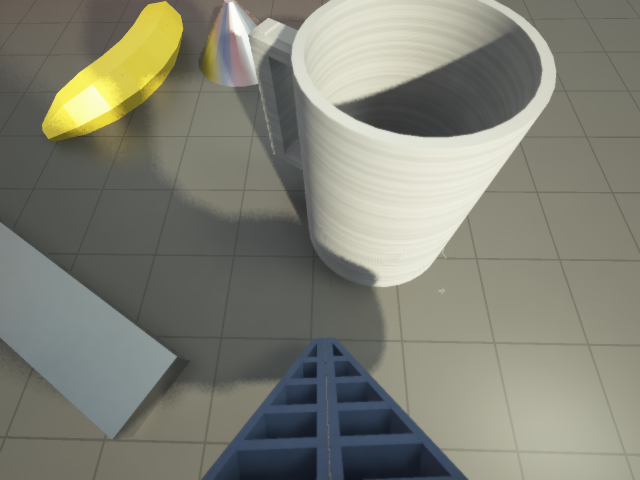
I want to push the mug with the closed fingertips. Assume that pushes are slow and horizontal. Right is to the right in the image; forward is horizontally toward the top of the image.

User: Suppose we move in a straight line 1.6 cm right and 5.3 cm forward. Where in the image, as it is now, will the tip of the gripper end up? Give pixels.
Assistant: (357, 238)

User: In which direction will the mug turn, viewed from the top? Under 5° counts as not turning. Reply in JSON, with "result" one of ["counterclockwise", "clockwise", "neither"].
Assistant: {"result": "neither"}

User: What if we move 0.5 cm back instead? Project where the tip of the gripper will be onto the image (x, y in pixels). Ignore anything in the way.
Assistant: (325, 367)

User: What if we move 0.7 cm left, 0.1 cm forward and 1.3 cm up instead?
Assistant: (306, 345)
